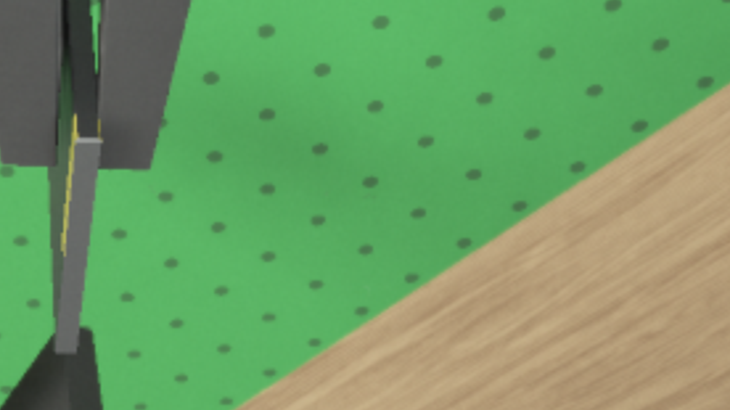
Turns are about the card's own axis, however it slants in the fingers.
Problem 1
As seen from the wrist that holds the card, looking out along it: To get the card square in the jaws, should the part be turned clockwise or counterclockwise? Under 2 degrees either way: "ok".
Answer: clockwise
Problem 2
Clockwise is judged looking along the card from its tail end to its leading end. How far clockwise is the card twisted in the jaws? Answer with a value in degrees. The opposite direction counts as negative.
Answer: -4
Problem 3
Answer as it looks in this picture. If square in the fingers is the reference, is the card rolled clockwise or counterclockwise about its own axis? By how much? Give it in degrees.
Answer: 4 degrees counterclockwise
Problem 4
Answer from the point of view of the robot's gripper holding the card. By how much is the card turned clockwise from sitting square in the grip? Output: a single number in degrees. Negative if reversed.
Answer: -4
